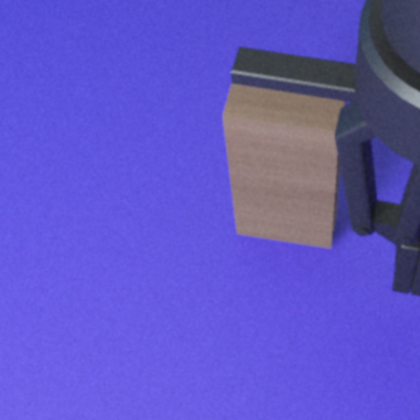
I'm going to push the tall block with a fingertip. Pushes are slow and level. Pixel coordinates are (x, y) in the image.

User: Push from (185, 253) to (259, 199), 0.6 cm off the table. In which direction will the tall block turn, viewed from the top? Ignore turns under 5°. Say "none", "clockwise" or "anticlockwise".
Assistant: clockwise
